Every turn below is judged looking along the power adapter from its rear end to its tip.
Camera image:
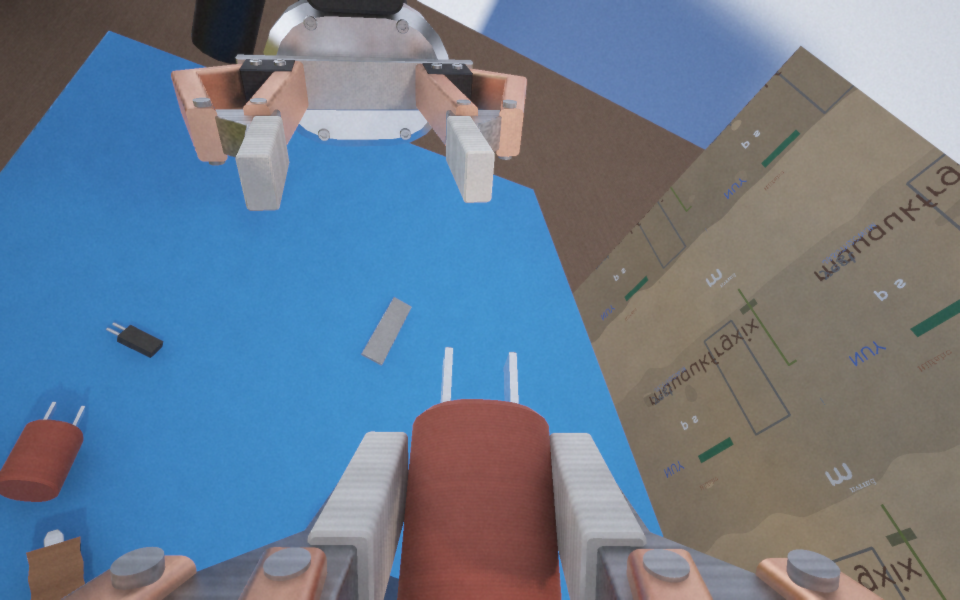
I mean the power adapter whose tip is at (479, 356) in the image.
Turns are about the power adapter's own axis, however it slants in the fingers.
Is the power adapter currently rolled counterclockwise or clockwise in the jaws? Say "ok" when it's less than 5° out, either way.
clockwise
